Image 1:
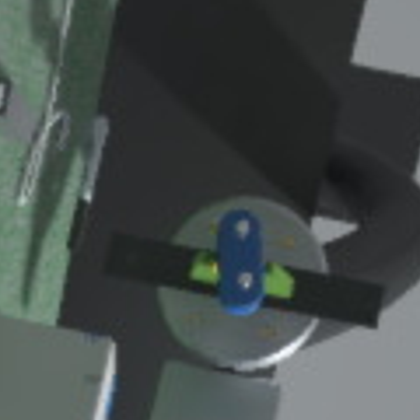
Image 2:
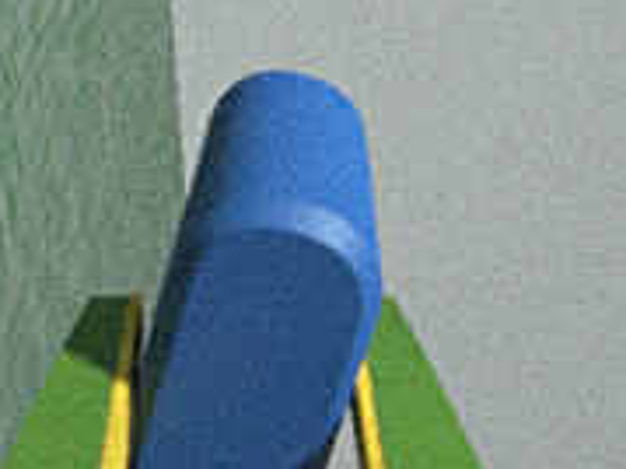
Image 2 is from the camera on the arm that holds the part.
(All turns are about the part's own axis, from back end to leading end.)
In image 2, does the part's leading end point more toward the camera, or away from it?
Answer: away
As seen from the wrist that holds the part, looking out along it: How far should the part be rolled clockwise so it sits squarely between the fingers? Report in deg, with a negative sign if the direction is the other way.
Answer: -15
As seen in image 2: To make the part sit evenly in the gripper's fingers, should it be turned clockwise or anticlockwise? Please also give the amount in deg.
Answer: anticlockwise, 15°
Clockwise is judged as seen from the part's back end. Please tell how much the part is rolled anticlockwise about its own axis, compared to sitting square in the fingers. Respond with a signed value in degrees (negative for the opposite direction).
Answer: -15
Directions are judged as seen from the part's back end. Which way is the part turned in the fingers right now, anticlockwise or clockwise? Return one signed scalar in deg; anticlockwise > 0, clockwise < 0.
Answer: -15
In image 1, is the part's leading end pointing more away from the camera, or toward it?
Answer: toward
